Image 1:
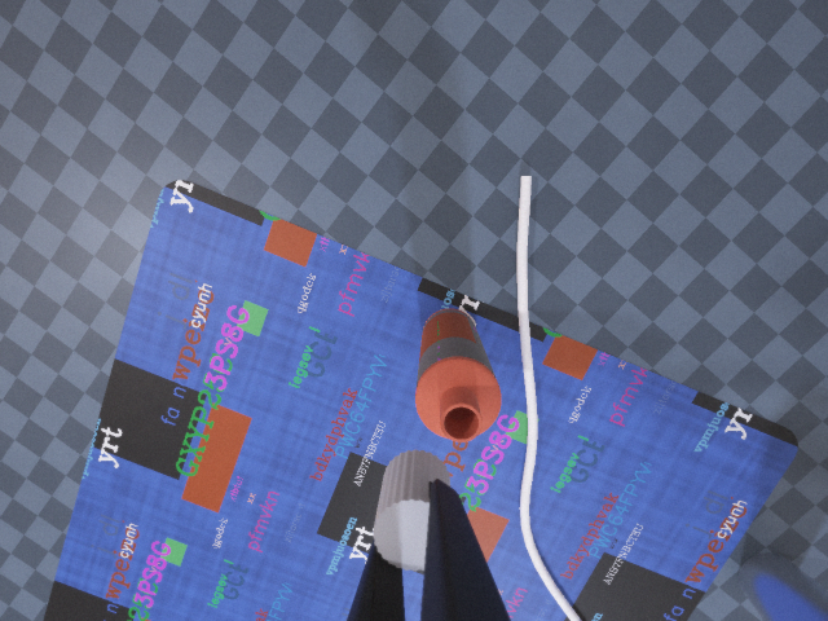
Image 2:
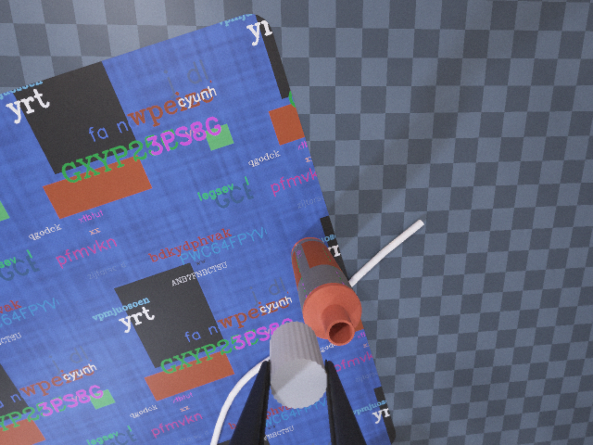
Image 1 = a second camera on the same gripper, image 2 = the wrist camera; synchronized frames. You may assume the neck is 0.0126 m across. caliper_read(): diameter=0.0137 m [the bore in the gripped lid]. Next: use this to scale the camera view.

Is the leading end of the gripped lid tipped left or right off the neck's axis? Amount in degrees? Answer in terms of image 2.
0 degrees

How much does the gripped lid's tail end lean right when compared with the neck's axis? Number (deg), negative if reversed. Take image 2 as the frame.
0

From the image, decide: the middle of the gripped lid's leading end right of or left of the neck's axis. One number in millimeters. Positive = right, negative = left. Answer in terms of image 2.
-20.2

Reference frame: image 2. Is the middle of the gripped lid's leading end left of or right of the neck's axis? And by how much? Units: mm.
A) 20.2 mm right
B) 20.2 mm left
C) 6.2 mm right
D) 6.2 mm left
B

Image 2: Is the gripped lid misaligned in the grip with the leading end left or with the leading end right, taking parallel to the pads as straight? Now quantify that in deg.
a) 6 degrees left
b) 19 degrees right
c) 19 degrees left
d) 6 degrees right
a
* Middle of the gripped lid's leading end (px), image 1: [416, 480]
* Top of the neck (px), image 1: [461, 423]
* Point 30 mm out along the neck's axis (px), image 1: [469, 484]
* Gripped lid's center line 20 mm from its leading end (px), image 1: [413, 527]
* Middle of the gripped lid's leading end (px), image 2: [293, 342]
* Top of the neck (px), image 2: [340, 333]
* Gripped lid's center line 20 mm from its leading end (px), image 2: [298, 377]
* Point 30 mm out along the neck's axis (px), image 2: [361, 385]
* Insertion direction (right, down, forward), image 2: [-0.09, -0.21, 0.97]
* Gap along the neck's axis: 4.2 mm
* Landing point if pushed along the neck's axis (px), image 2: [292, 336]
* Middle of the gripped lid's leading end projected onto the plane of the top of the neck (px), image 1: [417, 471]

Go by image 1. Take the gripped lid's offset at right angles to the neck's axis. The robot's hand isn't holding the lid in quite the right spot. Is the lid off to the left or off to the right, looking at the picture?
It's off to the left.
